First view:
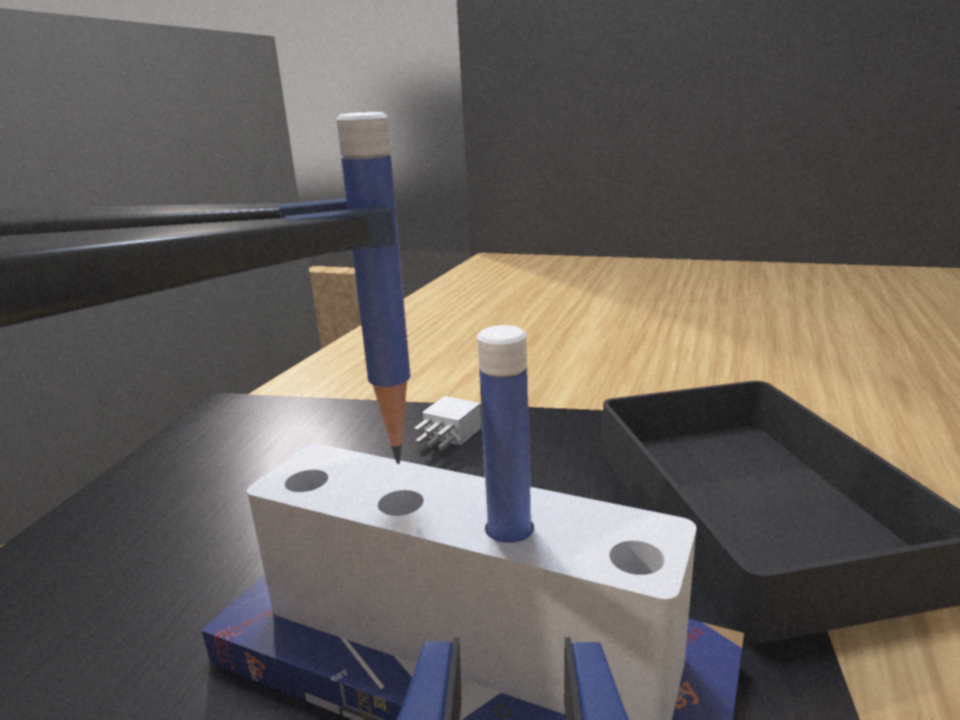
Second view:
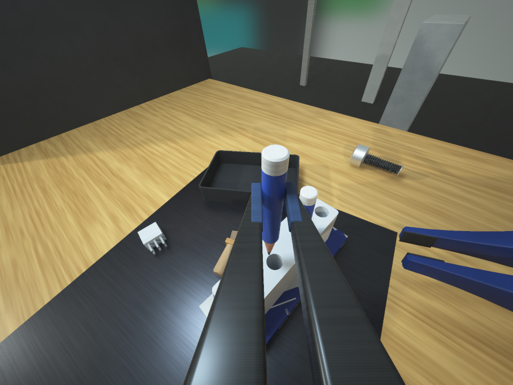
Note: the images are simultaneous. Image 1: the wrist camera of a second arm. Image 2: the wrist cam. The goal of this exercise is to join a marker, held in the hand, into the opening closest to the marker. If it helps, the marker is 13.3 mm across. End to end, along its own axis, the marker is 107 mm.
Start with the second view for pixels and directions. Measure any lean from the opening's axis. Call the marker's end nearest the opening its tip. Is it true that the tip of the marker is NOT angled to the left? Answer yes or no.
no

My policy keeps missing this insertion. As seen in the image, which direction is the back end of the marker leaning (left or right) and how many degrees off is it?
Right, 2 degrees

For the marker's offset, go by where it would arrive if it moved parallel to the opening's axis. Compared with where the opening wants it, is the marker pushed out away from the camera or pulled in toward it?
Pushed out

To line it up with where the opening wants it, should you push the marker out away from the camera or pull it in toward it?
Pull in

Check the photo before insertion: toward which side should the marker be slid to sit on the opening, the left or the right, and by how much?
The right, 5.1 mm

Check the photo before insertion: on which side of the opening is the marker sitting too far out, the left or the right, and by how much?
The left, 5.1 mm
